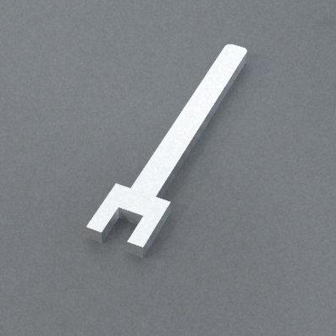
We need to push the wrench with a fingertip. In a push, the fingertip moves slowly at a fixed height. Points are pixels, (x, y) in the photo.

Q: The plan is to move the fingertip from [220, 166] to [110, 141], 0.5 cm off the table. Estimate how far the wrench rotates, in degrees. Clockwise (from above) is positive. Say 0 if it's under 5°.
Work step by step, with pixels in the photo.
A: In the photo, it goes mostly left.
The center of mass is at [177, 144].
The push's line passes below the center of mass.
Pushing left, below the center of mass, turns it clockwise.
Answer: 22
